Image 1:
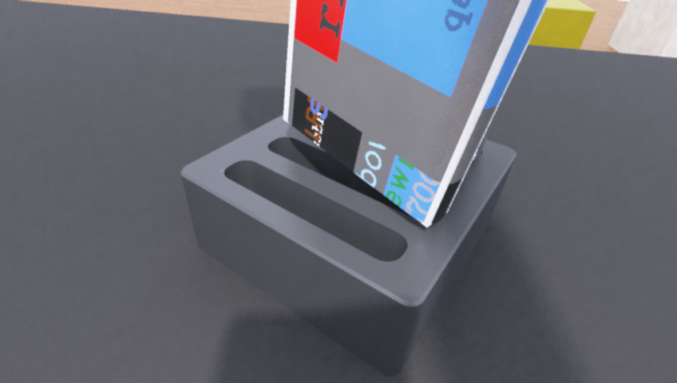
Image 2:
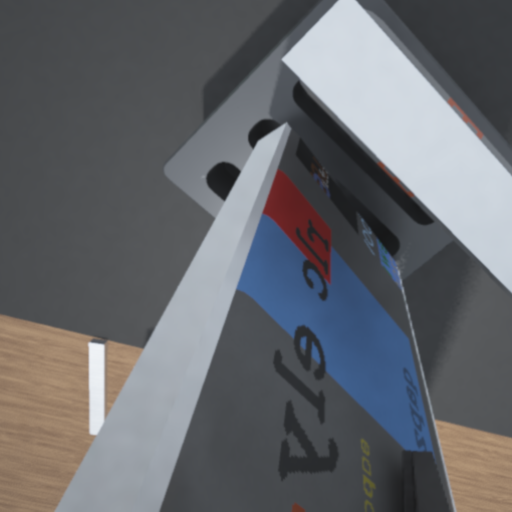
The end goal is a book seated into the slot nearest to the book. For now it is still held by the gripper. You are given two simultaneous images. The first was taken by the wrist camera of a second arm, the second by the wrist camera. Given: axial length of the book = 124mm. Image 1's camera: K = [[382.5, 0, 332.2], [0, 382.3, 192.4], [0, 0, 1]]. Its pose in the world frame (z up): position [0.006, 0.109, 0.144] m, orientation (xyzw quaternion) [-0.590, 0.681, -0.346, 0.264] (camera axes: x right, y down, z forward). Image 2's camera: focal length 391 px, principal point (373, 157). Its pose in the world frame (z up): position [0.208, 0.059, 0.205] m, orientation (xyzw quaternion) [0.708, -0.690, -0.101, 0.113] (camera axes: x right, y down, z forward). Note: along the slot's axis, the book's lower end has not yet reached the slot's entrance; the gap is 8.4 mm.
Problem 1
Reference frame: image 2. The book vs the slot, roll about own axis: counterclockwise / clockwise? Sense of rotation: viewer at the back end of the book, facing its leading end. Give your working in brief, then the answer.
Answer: Across its leading end, its midline runs from (321, 219) to (348, 202)
Matched to the slot, that would run from (323, 221) to (346, 200)
So it's rolled about 11° clockwise
Answer: Clockwise
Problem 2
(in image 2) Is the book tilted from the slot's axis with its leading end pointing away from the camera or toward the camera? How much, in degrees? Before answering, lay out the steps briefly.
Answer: If it were straight, the book would be seen about 26° from end-on
It's seen about 29° from end-on
Its back end leans 29 - 26 = 3° away from the camera, so its leading end points toward the camera
Answer: Toward, 3°
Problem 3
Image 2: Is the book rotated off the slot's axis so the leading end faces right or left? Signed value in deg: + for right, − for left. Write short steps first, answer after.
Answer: Leading end at (335, 211)
50 mm back along its center line: (335, 292)
If it were straight, that would be at (321, 282)
The difference has a component of 15.5 px right
At about 3.3 px/mm, that's 15.5 / 3.3 = 4.7 mm
Its back end leans asin(4.7 / 50) = 5° that way, so its leading end points left
Answer: -5
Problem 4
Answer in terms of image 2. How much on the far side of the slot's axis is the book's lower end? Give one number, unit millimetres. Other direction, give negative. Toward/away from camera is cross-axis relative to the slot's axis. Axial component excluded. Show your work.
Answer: Image 2: leading end at (335, 211), slot at (327, 194)
Image 1: leading end at (358, 161), slot at (345, 172)
Let g be the gap along the axis, d the offset away from image 2's camera, and s the offset to the right in image 2
s ≈ 4.7 mm
In image 2 it looks 6.1 mm out along the axis: 0.4 g + 0.92 d - 0.03 s = 6.1
In image 1 it looks 5.1 mm out along the axis: 0.82 g - 0.58 d + 0.02 s = 5.1
Solving: g = 8.3 mm, d = 3.2 mm
Answer: 3.2
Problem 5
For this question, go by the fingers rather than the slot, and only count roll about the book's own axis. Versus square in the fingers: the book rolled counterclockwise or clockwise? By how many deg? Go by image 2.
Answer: Counterclockwise, 31°
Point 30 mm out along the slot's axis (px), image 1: (350, 110)
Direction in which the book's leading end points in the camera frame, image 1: [-0.14, 0.74, 0.66]
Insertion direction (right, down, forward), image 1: [-0.05, 0.78, 0.62]
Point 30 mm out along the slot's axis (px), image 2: (319, 226)
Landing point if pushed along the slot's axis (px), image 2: (336, 203)
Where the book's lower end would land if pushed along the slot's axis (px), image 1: (356, 177)
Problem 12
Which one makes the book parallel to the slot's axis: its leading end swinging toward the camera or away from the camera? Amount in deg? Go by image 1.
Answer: Toward, 3°
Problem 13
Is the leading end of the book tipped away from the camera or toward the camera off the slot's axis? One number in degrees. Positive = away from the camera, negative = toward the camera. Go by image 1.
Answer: 3
